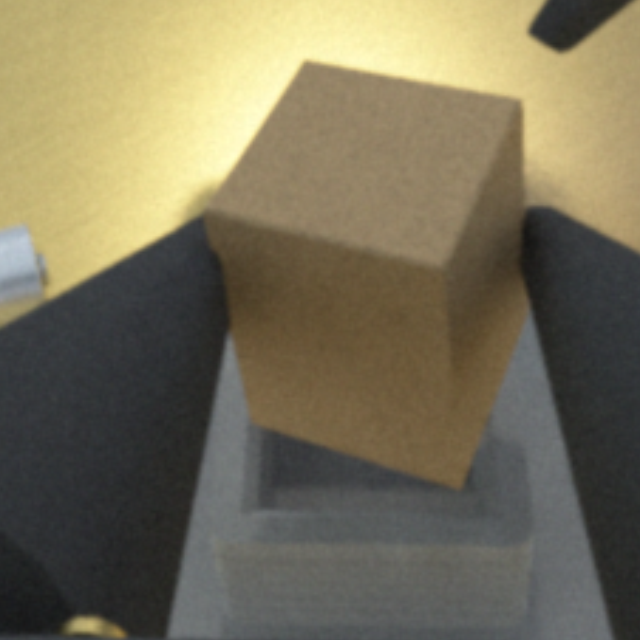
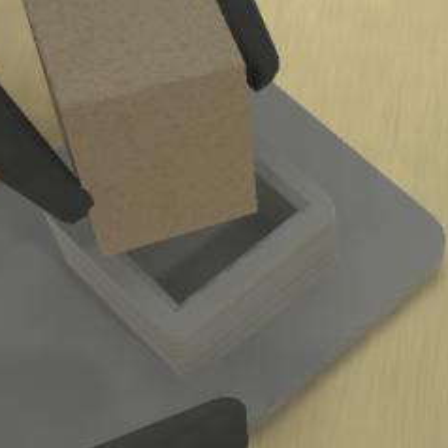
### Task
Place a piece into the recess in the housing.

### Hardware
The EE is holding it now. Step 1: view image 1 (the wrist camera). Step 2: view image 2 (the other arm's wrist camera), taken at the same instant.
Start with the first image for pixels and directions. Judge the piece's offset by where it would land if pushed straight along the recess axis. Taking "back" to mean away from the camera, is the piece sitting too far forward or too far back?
too far forward
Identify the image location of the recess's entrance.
(368,407)
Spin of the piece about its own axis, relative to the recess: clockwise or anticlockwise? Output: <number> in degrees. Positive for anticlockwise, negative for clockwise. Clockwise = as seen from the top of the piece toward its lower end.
-22
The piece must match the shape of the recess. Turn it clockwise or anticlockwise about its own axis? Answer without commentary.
anticlockwise
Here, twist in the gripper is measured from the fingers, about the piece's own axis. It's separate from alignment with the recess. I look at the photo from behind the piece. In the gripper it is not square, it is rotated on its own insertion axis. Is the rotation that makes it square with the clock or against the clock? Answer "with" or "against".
against
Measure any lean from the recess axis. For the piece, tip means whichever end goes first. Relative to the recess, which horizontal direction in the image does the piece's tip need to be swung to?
Left
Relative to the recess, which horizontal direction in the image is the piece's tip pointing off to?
Right
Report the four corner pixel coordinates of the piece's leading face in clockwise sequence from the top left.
(337,271), (523,319), (458,488), (255,423)
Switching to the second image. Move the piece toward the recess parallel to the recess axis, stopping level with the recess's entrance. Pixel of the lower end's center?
(168,208)
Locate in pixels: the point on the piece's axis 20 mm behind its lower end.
(146,108)
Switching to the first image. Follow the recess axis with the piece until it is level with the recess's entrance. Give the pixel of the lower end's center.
(393,419)
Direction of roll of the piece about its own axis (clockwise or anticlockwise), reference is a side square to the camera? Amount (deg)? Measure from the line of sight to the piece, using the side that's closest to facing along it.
26 degrees clockwise
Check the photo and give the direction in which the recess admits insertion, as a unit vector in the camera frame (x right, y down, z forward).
[0.07, 0.80, 0.60]
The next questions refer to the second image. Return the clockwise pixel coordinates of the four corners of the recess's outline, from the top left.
(78,203), (199,117), (298,205), (177,300)
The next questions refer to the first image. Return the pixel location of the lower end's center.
(392,370)
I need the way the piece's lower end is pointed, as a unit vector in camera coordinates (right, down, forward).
[0.14, 0.79, 0.60]
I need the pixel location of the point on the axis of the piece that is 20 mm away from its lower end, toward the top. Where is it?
(380,272)
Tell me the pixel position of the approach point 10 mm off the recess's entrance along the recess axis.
(367,363)
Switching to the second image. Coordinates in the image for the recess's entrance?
(188,204)
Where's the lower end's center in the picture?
(159,176)
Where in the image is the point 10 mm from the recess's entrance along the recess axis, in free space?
(181,175)
